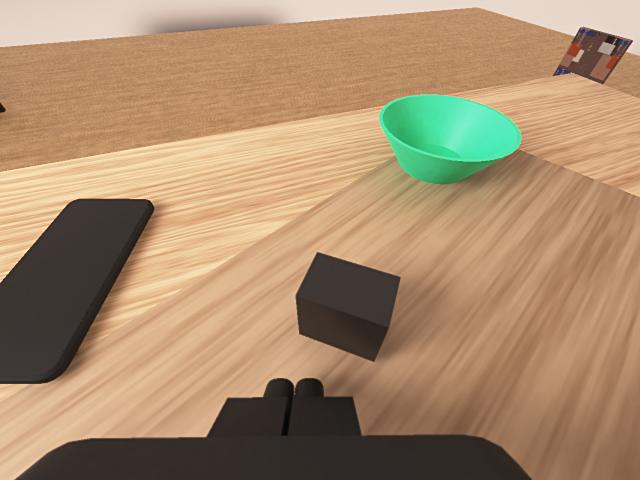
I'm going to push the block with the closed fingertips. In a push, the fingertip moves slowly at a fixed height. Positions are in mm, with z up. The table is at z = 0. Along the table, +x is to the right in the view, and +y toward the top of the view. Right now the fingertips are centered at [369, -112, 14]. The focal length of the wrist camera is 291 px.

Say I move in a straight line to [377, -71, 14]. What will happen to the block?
It slides, and turns clockwise by about 25° (seen from above).
